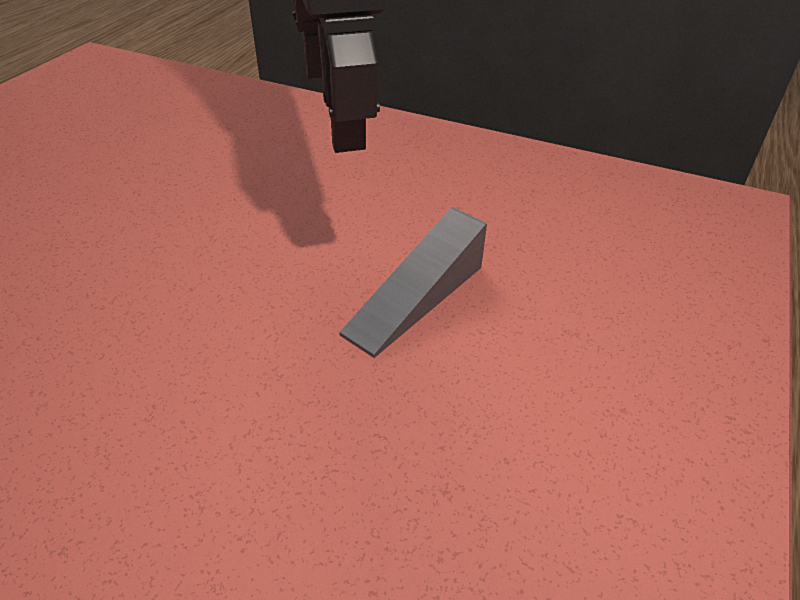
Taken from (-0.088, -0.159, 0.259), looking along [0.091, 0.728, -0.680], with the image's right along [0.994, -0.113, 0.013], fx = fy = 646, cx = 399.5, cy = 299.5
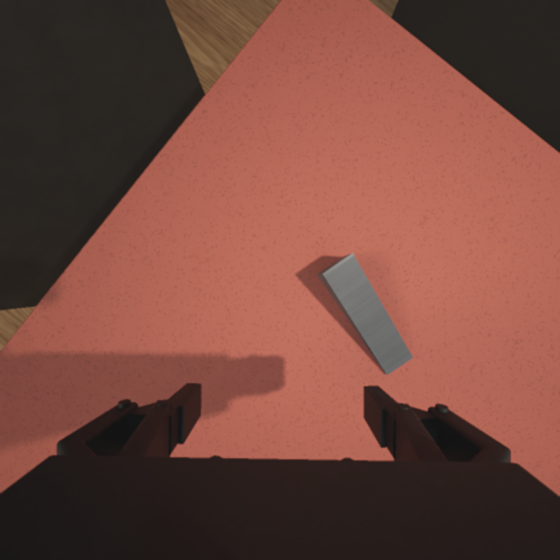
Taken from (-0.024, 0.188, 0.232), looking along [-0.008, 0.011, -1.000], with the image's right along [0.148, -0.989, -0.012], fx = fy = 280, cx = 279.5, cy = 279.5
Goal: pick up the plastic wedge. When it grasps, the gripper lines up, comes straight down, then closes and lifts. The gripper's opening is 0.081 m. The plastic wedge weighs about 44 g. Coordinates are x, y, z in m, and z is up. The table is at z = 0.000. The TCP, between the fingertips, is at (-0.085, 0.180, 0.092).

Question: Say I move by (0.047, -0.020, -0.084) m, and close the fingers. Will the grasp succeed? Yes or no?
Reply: No
